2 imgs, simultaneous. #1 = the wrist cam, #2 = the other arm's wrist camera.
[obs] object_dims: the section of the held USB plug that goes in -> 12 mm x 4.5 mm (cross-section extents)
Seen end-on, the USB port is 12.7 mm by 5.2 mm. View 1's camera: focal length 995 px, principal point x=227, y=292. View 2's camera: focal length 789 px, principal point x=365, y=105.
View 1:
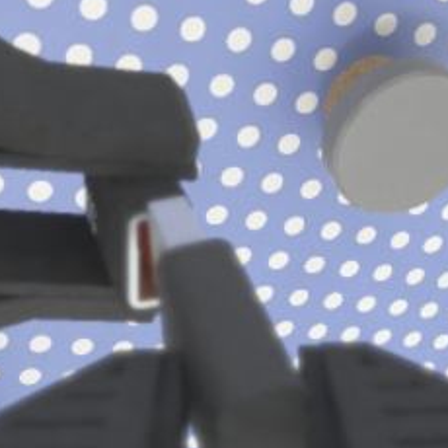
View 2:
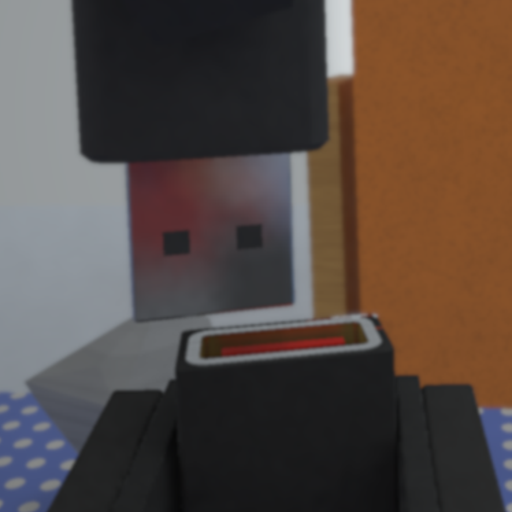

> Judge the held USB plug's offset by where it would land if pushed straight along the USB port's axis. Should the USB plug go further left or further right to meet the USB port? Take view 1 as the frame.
left

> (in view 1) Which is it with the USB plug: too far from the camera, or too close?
Too close to the camera, 5 mm.

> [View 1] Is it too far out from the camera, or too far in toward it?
Too far in toward the camera, 5 mm.

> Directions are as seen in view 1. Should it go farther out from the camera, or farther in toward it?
Farther out from the camera, 5 mm.

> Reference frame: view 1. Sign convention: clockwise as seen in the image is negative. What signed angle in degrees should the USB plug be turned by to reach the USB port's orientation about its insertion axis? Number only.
-5

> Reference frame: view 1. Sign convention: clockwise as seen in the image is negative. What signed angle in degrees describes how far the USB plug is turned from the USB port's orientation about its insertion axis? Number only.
5

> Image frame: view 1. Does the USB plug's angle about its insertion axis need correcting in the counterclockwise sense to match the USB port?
No.
